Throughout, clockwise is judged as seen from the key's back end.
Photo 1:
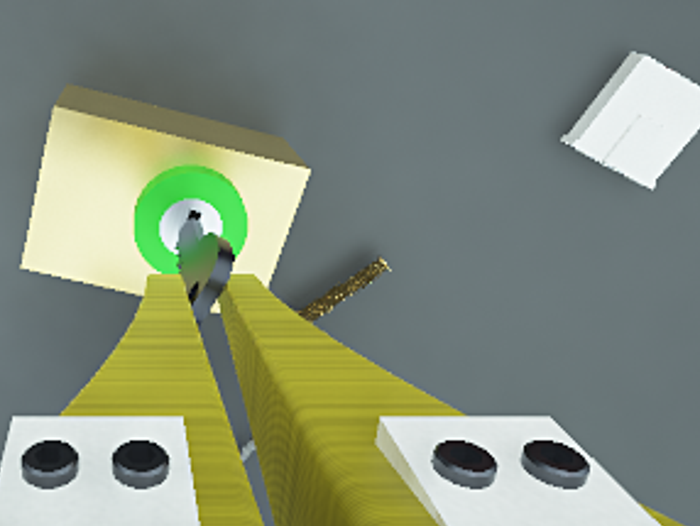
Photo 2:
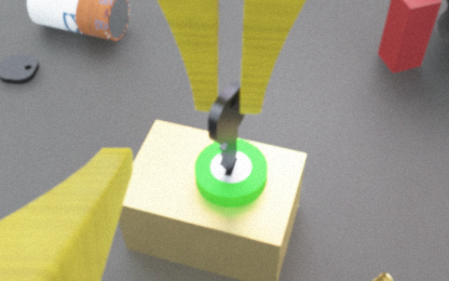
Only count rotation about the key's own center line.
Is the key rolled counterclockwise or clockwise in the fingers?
Clockwise
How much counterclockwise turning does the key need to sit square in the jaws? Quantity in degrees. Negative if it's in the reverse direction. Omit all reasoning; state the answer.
29
